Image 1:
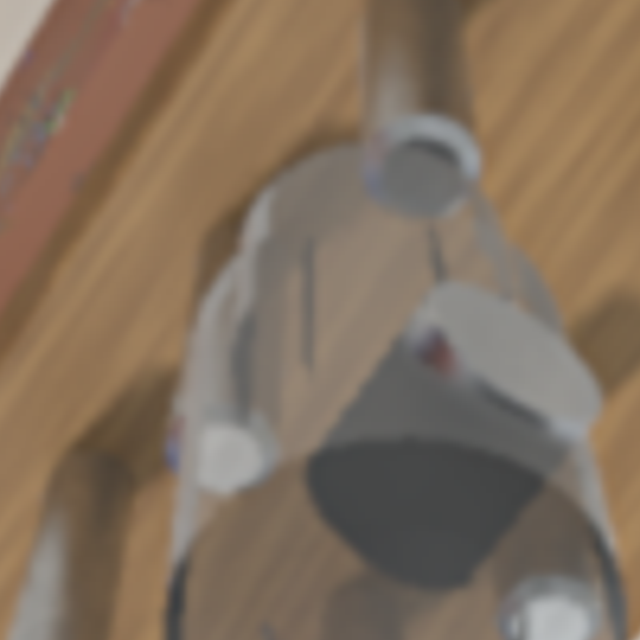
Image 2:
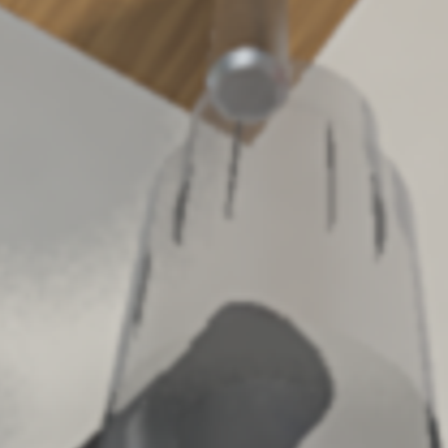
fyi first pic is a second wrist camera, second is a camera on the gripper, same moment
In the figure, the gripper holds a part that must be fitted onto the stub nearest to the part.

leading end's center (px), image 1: x=373, y=262
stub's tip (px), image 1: x=422, y=176
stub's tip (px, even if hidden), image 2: x=248, y=92
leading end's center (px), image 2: x=283, y=140
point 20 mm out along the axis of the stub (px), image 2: x=243, y=201
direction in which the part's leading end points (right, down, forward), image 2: [0.04, -0.37, 0.93]
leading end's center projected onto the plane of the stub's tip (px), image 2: x=283, y=83
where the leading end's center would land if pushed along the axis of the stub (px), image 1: x=372, y=190

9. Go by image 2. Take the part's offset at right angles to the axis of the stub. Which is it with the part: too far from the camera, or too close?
Too close to the camera, 1.2 mm.

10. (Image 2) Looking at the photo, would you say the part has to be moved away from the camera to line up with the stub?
Yes

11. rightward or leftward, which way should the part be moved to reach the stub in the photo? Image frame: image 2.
leftward

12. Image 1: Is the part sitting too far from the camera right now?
Yes

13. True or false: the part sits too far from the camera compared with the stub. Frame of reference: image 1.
True
